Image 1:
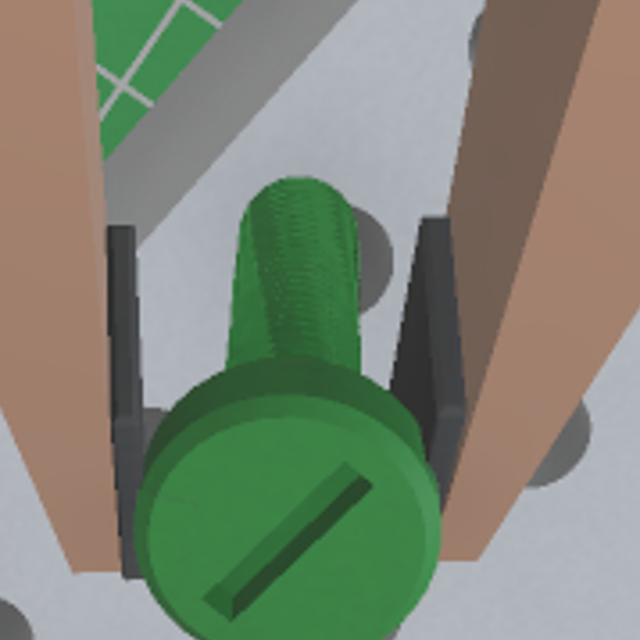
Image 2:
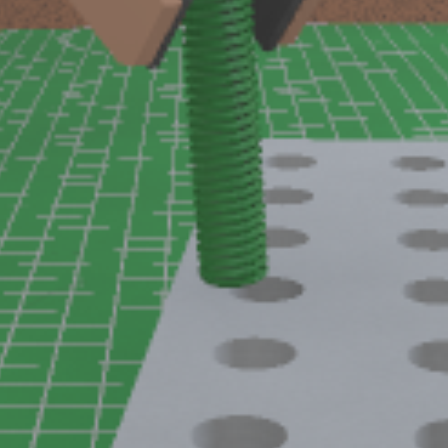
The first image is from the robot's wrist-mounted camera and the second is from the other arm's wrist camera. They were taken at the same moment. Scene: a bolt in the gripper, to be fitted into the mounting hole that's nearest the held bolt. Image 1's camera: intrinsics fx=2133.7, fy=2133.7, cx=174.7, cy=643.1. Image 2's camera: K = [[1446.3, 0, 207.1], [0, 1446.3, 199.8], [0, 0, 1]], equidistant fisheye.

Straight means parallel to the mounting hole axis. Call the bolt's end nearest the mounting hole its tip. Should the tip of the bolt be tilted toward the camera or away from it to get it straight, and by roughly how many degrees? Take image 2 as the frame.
Toward the camera, 4°
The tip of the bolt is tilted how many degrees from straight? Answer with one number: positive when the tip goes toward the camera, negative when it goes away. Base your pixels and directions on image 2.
-4°
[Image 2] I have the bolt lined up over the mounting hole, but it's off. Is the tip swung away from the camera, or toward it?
Away from the camera.
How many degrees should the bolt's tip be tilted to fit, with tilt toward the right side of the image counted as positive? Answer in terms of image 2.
-3°
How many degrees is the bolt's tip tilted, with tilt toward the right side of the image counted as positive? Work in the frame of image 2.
3°
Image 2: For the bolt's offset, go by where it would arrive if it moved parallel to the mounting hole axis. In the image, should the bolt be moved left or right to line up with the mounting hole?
Right
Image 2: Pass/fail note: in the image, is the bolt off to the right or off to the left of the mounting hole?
Off to the left
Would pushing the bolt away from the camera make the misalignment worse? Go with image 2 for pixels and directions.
Yes
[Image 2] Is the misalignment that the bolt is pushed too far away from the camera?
Yes
